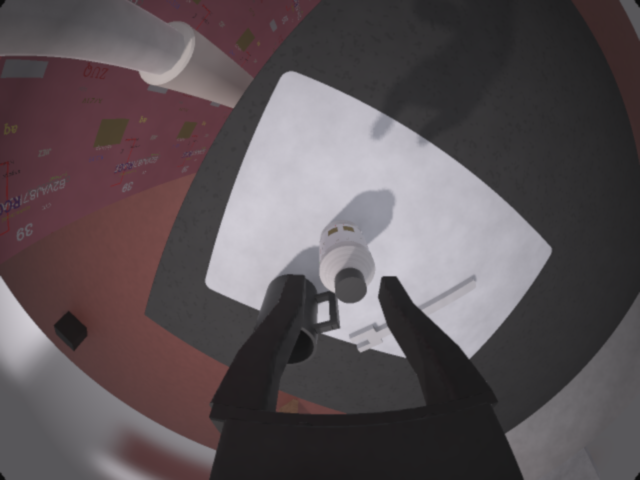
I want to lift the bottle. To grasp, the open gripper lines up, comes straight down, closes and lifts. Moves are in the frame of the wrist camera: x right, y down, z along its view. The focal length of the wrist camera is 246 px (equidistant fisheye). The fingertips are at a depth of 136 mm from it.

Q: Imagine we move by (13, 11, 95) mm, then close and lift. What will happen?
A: It's held firmly, and lifts cleanly.

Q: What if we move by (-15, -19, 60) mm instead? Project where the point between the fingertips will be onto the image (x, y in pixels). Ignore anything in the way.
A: (316, 249)

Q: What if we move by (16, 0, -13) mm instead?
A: (375, 291)

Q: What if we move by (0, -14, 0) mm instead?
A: (343, 262)

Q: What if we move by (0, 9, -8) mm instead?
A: (344, 307)
